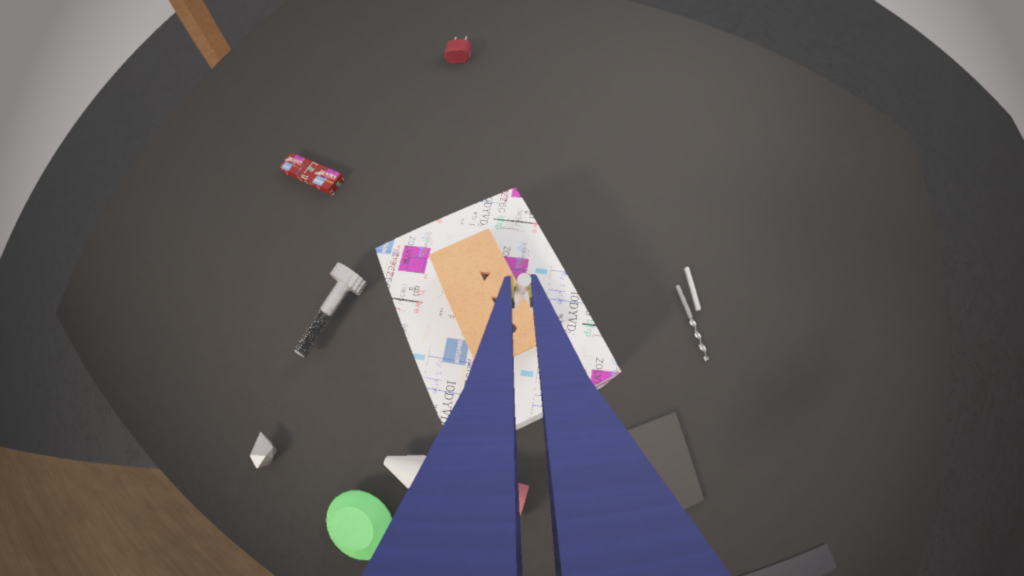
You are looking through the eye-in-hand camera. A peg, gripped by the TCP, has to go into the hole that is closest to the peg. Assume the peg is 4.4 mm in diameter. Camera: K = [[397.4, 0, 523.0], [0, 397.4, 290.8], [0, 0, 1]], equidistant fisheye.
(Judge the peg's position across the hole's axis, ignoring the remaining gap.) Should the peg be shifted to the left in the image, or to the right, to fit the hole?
It should be shifted to the left.

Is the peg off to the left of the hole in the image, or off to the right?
It's off to the right.

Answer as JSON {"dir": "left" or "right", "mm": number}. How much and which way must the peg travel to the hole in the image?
{"dir": "left", "mm": 3}

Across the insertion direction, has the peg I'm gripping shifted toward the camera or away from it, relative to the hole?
It has shifted toward the camera.

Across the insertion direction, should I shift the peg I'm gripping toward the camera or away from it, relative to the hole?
I should shift it away from the camera.

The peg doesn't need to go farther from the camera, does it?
Yes, it does.

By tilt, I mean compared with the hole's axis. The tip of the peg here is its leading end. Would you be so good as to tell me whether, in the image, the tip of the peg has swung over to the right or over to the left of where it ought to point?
It has swung 7° over to the left.

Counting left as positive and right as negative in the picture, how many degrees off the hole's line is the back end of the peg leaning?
-7°

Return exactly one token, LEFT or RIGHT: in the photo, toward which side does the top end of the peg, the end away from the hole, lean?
RIGHT

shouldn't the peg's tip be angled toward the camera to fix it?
yes

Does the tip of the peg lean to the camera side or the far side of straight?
It leans to the far side, by 9°.
